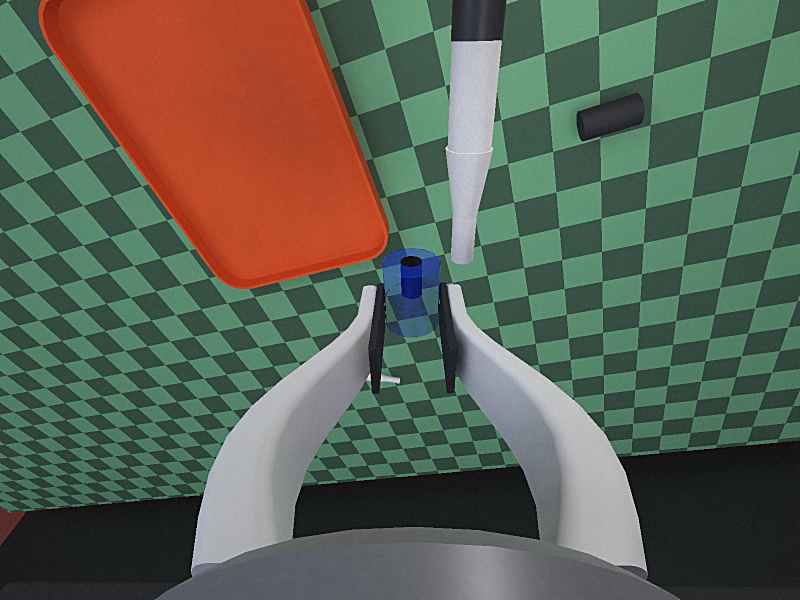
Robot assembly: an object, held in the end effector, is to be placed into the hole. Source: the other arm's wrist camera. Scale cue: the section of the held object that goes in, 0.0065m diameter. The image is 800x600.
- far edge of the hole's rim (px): [411, 256]
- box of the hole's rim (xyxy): [400, 256, 422, 266]
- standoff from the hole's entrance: 3.7 mm
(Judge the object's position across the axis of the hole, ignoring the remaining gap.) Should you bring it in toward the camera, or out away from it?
Out away from it
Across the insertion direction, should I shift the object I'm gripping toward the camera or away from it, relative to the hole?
I should shift it away from the camera.
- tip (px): [461, 259]
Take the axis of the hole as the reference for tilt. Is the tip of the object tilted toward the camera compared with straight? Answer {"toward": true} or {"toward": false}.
{"toward": true}
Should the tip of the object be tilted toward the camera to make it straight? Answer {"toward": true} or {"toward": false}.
{"toward": false}
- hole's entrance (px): [411, 261]
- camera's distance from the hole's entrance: 12.5 cm
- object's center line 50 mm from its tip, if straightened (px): [475, 60]
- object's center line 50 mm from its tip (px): [475, 60]
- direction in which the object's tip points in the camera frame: [0.02, 0.84, 0.55]
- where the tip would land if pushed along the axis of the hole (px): [461, 270]
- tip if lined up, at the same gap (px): [411, 250]
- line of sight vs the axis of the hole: 60°
